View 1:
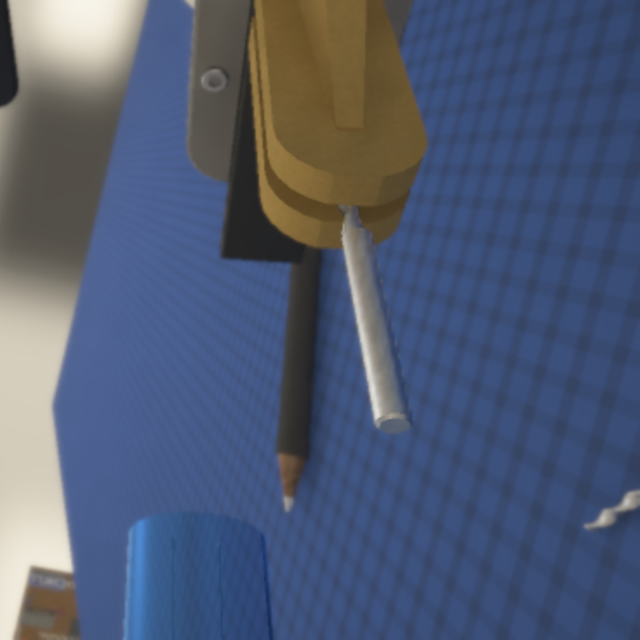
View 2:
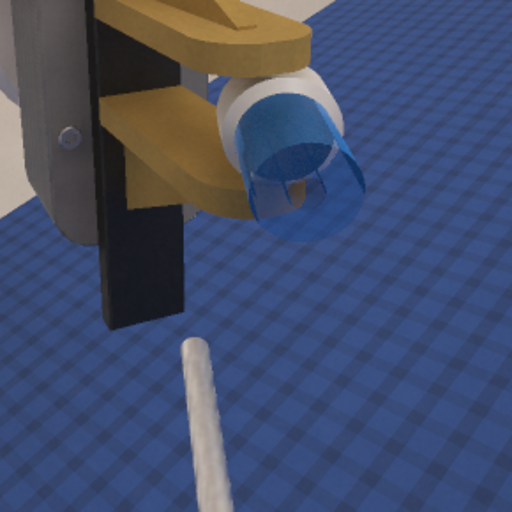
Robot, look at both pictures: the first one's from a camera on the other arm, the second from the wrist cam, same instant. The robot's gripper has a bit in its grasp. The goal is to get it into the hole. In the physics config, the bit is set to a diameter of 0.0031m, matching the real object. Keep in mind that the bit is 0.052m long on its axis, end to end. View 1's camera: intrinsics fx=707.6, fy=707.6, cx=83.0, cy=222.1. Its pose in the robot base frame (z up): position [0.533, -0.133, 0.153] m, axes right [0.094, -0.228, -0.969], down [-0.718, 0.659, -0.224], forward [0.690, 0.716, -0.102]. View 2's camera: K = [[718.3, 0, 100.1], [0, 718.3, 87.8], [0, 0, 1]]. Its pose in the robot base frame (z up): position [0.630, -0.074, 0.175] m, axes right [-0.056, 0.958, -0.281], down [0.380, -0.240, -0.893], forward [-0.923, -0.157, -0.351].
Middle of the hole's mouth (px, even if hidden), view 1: x=196, y=539
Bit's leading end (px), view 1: x=394, y=426
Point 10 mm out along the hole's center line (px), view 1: x=194, y=441
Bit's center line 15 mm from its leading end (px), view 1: x=368, y=293
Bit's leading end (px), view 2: x=194, y=345
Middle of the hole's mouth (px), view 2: x=306, y=193
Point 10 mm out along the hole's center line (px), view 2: x=327, y=246
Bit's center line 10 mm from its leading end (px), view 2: x=204, y=419
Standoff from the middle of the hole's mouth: 6.3 mm
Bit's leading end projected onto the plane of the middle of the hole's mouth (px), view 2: x=190, y=308
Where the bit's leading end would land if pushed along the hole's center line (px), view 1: x=411, y=498
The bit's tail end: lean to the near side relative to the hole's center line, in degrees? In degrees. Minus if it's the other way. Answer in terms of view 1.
-2.5
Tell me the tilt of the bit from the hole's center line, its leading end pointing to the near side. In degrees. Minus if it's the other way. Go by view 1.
2.5
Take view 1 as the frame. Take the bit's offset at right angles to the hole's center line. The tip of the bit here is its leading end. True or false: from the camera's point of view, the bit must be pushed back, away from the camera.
True
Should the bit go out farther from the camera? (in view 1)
Yes
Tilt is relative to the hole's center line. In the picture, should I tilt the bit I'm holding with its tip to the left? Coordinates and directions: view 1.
No
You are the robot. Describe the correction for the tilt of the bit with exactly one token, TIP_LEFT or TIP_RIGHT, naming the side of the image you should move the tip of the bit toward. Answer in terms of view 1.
TIP_RIGHT
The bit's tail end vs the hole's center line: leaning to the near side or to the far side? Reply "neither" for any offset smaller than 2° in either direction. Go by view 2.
Far side
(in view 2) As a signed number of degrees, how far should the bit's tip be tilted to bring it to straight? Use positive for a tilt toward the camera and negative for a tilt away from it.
-2.7°
